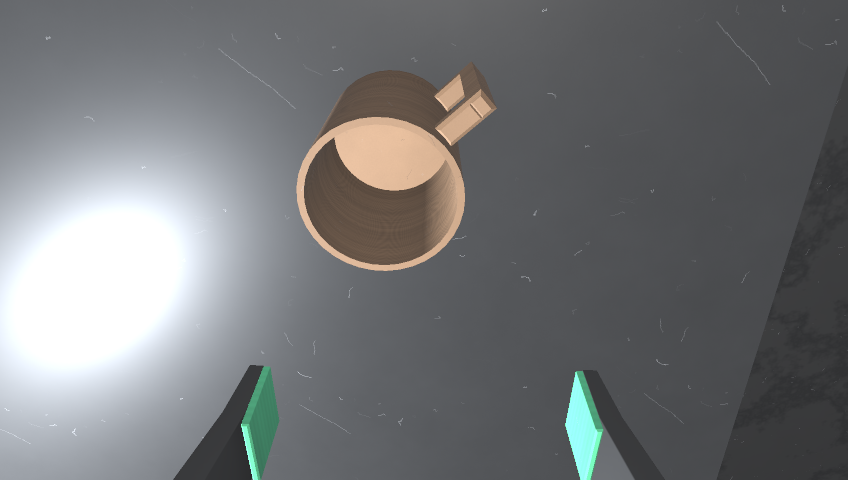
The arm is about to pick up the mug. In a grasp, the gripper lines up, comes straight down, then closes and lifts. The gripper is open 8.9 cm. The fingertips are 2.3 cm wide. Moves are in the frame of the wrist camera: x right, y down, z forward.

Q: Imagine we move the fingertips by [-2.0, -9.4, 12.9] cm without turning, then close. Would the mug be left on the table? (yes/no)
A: no
